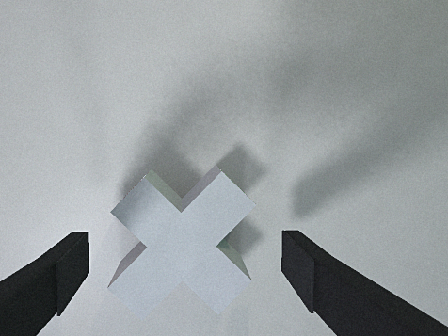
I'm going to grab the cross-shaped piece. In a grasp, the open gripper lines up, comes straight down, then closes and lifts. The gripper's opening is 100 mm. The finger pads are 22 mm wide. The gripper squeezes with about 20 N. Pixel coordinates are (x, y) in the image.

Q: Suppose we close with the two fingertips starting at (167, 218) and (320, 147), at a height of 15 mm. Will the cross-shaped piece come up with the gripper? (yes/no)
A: no
